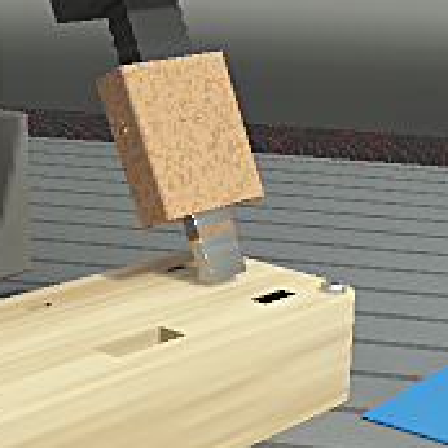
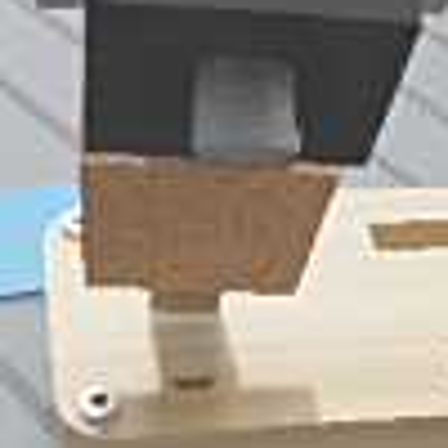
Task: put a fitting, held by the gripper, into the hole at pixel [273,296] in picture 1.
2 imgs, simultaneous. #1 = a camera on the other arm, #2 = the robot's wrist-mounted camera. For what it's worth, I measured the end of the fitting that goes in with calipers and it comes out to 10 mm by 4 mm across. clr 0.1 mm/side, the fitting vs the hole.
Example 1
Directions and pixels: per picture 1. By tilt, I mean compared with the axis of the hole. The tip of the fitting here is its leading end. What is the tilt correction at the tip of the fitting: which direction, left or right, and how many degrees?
Left, 19°
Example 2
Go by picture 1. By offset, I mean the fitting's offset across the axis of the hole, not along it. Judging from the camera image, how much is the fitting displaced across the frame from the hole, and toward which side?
10.5 mm toward the left
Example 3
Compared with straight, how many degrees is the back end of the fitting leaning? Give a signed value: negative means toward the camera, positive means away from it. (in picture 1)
+16°
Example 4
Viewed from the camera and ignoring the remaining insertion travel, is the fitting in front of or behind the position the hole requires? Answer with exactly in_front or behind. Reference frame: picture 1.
behind
